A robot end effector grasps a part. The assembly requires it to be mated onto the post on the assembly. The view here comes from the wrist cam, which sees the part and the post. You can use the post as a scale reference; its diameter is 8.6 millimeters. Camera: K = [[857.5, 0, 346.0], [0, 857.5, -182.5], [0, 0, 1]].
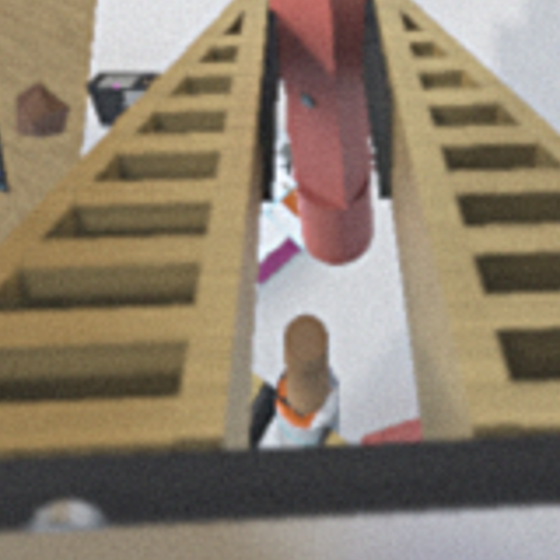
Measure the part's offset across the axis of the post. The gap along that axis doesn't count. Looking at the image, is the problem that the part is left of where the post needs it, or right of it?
It's right of it.

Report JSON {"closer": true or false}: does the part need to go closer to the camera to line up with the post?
{"closer": true}

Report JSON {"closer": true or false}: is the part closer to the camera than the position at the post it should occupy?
{"closer": false}

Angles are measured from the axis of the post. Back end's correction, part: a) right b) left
a
